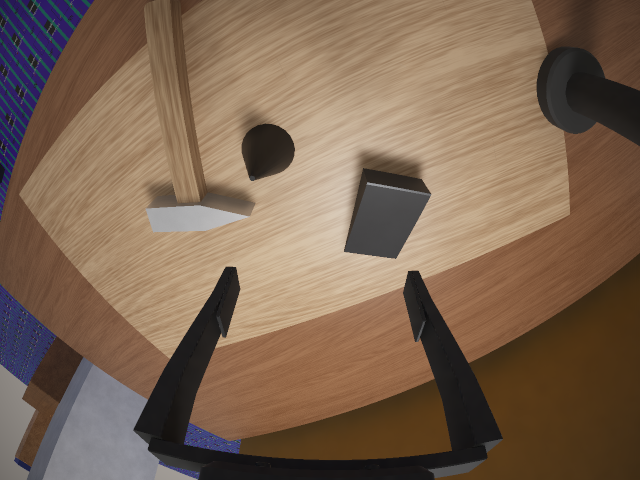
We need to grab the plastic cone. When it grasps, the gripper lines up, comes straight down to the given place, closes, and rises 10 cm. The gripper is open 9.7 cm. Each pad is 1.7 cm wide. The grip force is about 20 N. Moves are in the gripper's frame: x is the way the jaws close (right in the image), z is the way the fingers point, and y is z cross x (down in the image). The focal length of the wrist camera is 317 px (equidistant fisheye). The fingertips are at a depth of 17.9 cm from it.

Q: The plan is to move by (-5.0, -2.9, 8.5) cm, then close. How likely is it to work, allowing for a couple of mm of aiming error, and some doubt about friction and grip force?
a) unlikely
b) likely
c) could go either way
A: b

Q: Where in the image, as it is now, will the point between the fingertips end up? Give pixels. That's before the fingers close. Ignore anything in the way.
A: (258, 175)
